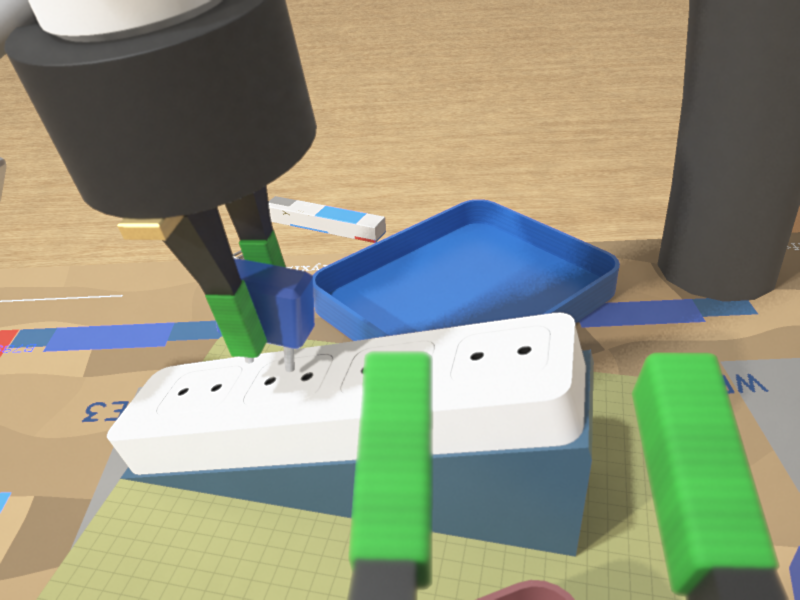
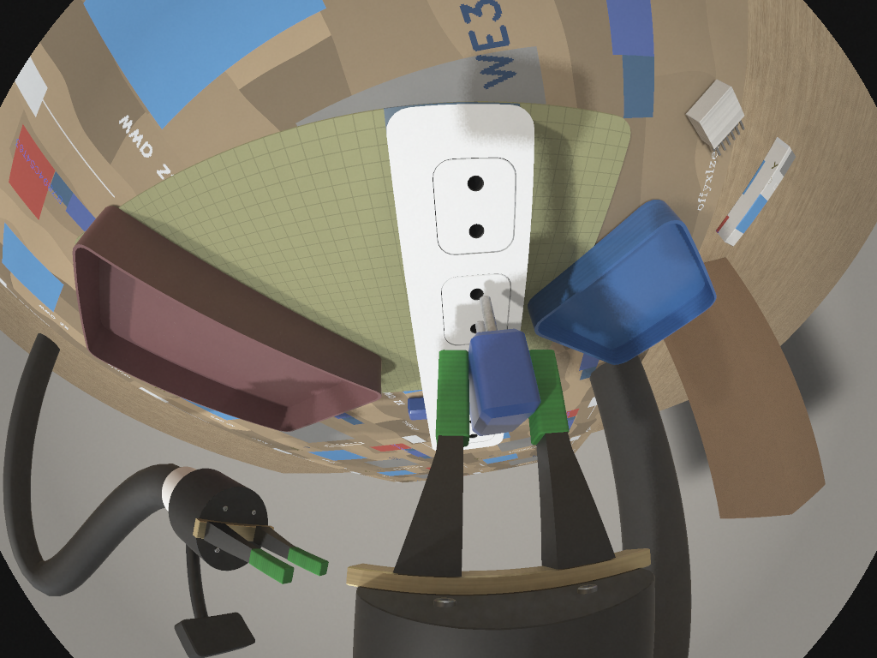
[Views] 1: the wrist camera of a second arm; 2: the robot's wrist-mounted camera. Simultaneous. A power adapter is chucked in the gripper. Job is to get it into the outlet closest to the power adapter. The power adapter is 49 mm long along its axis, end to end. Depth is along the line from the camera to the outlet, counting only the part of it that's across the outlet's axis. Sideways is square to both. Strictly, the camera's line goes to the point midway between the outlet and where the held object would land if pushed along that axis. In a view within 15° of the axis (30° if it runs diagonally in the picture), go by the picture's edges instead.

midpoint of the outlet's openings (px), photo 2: (476, 312)
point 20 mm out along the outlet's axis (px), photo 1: (269, 343)
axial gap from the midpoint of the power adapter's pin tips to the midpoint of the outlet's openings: 7.9 mm
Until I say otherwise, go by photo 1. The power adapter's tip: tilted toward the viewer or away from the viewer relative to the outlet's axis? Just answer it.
away
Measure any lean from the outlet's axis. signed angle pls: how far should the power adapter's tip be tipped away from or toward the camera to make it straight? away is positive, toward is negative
-13°
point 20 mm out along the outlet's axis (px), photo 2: (485, 341)
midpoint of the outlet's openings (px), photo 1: (288, 378)
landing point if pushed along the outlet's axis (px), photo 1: (277, 379)
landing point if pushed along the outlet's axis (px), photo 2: (478, 300)
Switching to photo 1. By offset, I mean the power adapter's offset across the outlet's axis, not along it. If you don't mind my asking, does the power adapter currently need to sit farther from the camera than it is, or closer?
closer
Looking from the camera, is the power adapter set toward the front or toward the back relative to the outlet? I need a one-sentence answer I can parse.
It is set toward the back.
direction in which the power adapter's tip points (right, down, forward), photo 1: [-0.04, 0.81, 0.59]
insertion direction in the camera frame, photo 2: [-0.07, -0.62, 0.78]
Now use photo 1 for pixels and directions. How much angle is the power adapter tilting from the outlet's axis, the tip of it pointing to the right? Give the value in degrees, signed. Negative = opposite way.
-17
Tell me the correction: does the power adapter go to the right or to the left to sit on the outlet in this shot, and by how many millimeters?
To the right, 4.3 millimeters
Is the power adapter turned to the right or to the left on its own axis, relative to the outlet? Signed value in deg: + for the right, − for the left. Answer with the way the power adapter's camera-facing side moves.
-1
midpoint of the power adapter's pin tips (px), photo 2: (482, 311)
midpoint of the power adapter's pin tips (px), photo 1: (269, 365)
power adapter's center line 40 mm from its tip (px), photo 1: (263, 290)
